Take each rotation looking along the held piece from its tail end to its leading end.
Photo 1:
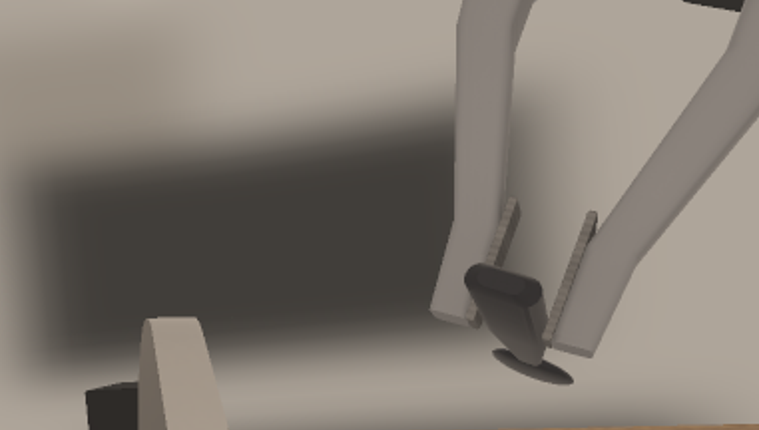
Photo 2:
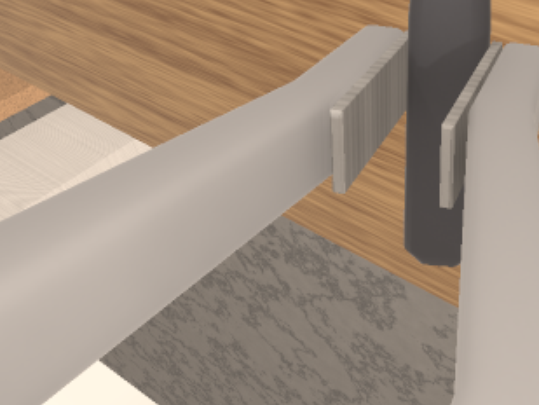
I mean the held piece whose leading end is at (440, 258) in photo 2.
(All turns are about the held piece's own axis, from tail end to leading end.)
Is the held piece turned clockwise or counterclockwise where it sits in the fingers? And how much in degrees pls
5° counterclockwise
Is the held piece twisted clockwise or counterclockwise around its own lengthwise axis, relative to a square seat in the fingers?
Counterclockwise
